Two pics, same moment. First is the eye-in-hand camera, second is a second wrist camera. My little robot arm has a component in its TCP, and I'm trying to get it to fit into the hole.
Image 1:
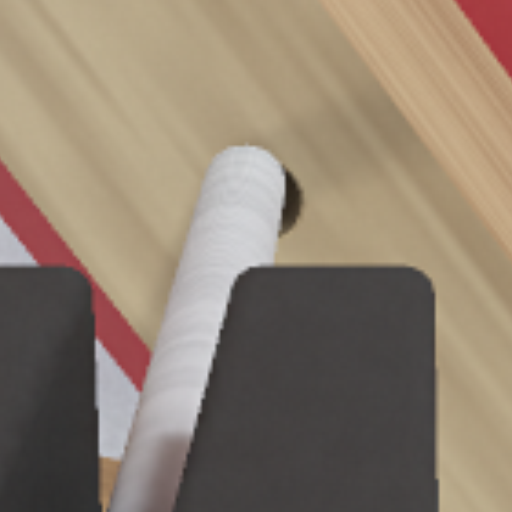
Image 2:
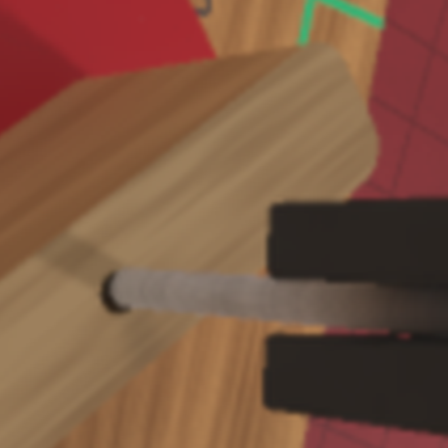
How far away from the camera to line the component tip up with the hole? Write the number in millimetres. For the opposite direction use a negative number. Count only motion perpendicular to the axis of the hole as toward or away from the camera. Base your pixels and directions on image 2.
-1.1
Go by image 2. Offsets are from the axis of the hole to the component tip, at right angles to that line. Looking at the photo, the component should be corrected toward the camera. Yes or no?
Yes
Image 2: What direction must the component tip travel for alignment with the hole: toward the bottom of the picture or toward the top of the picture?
Down
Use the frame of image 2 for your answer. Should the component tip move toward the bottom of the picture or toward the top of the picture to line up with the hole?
Down
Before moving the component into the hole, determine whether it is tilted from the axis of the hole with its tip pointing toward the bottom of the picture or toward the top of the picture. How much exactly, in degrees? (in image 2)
1° up
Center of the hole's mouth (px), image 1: (257, 203)
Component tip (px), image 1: (244, 184)
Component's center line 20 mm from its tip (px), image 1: (209, 342)
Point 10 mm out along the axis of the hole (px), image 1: (239, 275)
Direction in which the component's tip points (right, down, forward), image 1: [-0.02, -0.20, 0.98]
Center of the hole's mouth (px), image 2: (118, 292)
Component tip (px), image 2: (127, 287)
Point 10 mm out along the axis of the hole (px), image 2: (176, 296)
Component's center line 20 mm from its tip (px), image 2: (252, 297)
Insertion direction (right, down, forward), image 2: [-0.47, 0.00, 0.88]
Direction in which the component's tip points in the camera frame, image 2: [-0.47, -0.02, 0.88]
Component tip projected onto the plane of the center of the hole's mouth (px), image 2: (126, 287)
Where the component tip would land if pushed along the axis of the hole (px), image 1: (245, 183)
